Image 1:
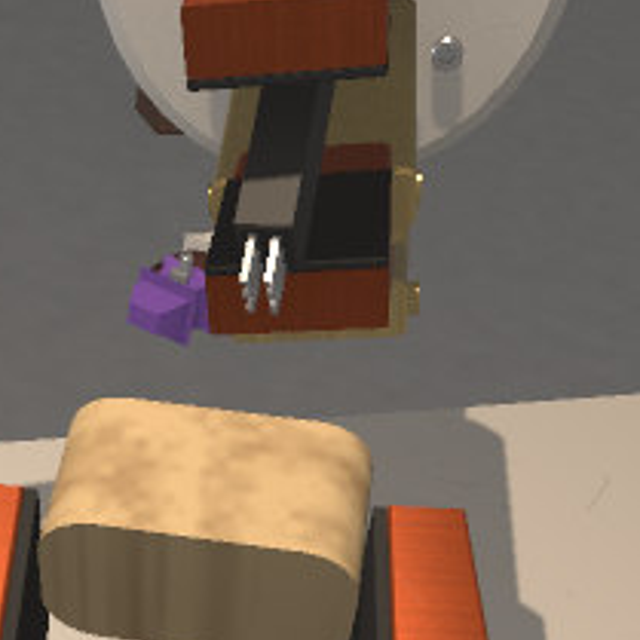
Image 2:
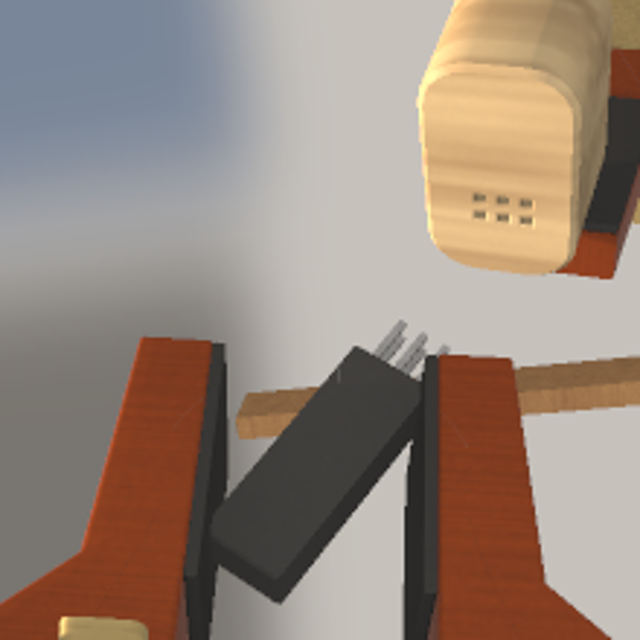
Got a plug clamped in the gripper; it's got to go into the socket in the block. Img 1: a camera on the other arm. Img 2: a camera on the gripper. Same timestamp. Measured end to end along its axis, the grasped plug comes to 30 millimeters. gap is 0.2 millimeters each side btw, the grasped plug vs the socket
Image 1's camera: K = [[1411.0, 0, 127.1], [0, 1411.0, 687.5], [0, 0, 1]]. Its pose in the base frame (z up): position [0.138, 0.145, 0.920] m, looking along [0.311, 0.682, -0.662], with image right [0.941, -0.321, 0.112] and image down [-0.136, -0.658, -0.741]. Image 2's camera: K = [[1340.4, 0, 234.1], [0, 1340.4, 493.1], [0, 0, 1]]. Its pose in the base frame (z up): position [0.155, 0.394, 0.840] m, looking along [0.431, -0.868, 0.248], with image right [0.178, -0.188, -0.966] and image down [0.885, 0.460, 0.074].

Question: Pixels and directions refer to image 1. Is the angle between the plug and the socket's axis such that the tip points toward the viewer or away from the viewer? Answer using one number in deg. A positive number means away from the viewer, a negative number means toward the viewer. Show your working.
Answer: Tip at (259, 297)
20 mm back along its center line: (289, 135)
If it were straight, that would be at (281, 177)
The difference has a component of 48.8 px toward the viewer
At about 7.9 px/mm, that's 48.8 / 7.9 = 6.2 mm
Its tail end leans asin(6.2 / 20) = 18° that way, so its tip points away from the viewer
=> 18

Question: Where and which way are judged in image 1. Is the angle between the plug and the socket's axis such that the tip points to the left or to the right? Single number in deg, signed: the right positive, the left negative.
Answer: 0

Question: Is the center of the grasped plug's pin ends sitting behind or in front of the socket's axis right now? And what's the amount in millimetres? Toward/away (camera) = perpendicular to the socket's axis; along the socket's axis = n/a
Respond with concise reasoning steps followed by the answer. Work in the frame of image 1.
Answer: Image 1: tip at (259, 297), socket at (262, 475)
Image 2: tip at (424, 343), socket at (502, 210)
Let g be the gap along the axis, d the offset away from image 1's camera, and s the offset to the right in image 1
s ≈ -3.4 mm
In image 1 it looks 18.1 mm out along the axis: 0.74 g - 0.67 d - 0.01 s = 18.1
In image 2 it looks -3.0 mm across the axis (right is positive): 0.95 d + 0.31 s = -3.0
Solving: g = 22.6 mm, d = -2.0 mm
=> 2.0 mm in front

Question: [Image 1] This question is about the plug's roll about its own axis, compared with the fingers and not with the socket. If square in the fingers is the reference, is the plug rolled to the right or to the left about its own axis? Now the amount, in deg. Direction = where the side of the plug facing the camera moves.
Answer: 3° right
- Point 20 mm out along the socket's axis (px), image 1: (286, 333)
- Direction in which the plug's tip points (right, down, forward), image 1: [-0.19, 0.95, -0.26]
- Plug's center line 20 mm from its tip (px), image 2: (305, 488)
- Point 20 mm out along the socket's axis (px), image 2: (454, 349)
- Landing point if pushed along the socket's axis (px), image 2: (481, 185)
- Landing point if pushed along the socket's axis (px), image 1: (229, 455)
